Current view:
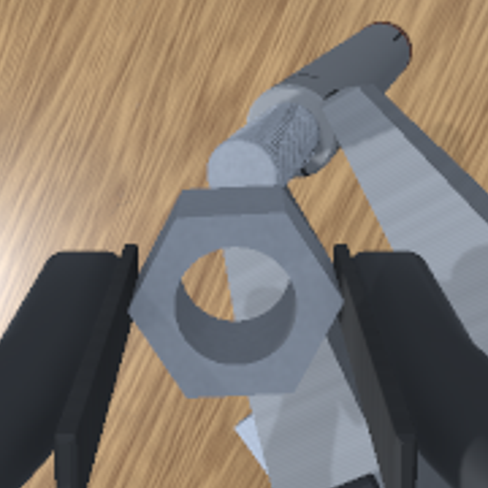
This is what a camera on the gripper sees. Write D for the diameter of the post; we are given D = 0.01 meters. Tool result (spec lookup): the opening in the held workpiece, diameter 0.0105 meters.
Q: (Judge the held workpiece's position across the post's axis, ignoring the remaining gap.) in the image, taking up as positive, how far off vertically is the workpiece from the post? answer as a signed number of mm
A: -0.8 mm
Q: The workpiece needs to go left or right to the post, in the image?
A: Left
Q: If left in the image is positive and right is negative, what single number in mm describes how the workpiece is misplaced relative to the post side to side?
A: -8.0 mm
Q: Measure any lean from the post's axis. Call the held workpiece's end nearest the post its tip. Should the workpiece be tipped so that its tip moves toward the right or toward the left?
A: Its tip should move toward the right.
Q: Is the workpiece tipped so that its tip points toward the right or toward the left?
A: Its tip points toward the left.
